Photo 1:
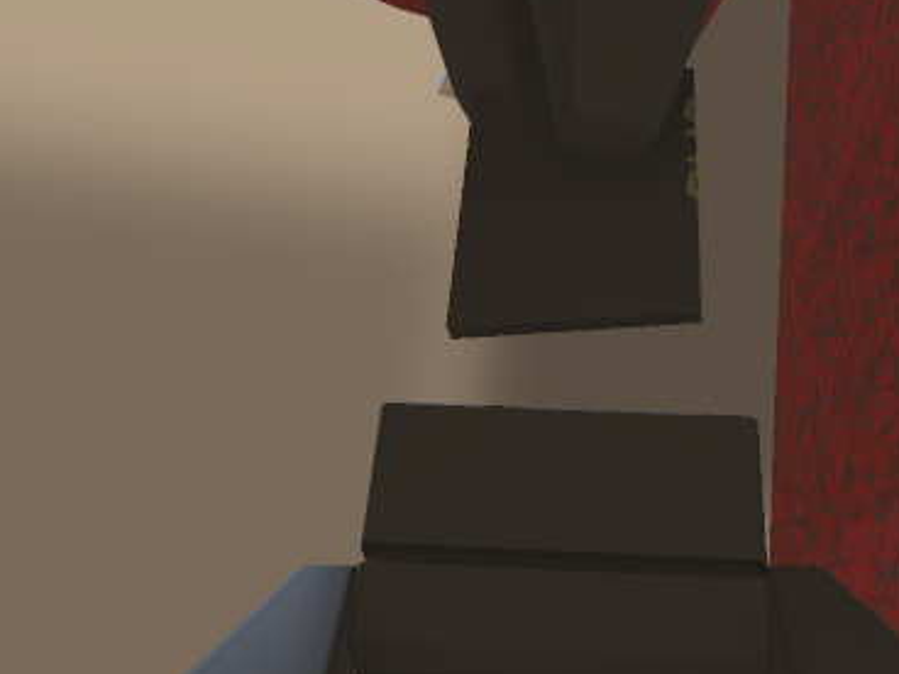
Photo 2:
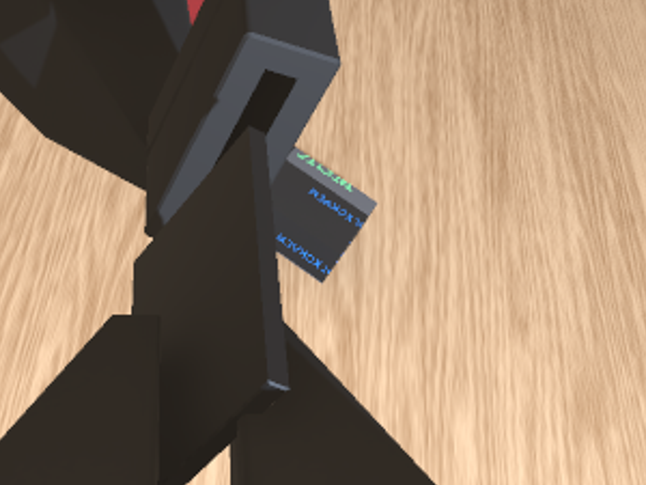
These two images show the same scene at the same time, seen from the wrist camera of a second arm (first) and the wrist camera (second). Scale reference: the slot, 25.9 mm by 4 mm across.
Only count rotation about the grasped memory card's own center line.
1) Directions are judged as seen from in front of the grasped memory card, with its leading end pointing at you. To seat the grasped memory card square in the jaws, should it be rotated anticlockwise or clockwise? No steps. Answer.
Clockwise
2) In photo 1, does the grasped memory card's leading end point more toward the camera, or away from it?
Toward
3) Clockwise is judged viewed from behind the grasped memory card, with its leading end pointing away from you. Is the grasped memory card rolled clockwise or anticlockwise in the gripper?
Clockwise
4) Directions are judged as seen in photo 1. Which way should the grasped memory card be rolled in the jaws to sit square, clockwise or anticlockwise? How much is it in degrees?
30 degrees clockwise
